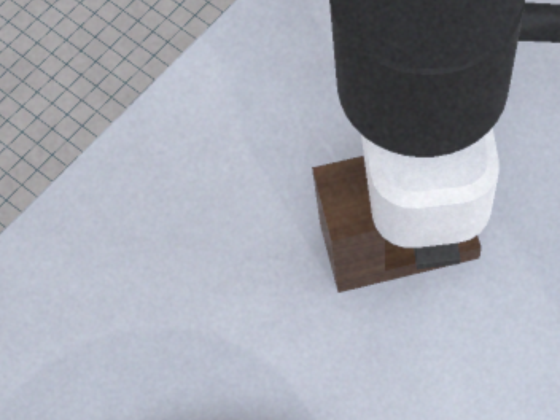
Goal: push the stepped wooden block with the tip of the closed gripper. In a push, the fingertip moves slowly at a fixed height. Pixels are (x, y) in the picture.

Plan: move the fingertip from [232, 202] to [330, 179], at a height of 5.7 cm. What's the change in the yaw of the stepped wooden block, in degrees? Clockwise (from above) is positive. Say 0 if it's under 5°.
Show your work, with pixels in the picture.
In the picture, it goes mostly right.
The center of mass is at [373, 228]. Projected to the push's height, it's at [372, 199].
The push's line passes above the center of mass.
Pushing right, above the center of mass, turns it clockwise.
Answer: 11
